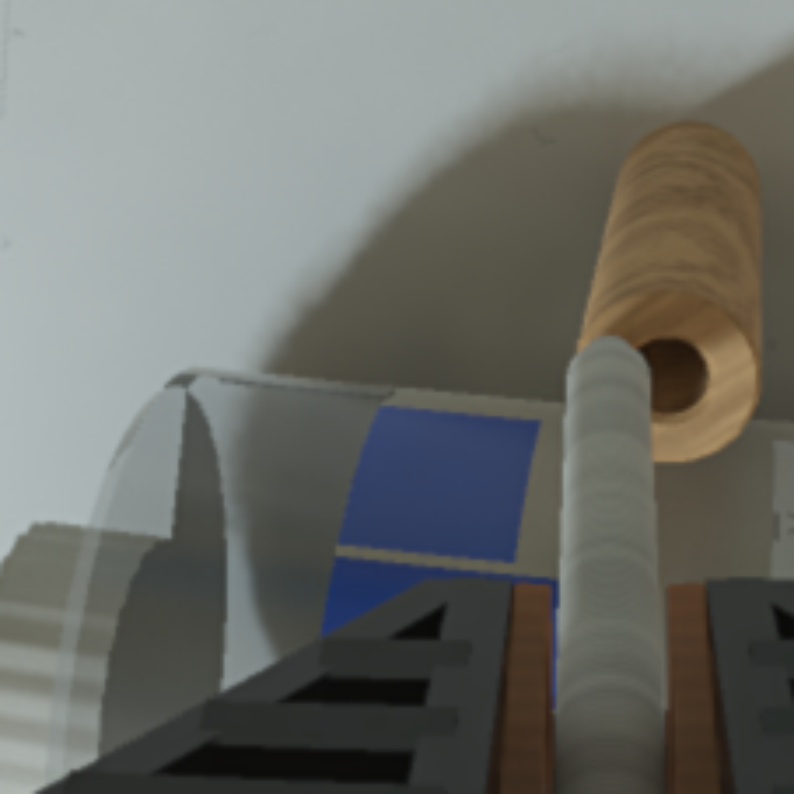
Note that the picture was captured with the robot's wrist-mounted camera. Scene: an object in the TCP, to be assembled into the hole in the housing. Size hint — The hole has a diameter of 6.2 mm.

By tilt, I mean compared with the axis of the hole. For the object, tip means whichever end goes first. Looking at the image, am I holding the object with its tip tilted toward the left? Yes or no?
Yes
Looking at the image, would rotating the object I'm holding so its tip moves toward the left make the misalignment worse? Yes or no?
Yes
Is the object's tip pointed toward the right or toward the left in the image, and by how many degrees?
Toward the left, 5°
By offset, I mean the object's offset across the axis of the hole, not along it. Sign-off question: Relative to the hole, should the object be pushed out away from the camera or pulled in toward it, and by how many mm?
Out away from the camera, 1.3 mm
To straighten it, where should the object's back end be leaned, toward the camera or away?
It should be leaned toward the camera.
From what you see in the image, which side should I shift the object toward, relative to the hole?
The right
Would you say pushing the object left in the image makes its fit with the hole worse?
Yes
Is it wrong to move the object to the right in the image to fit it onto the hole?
No
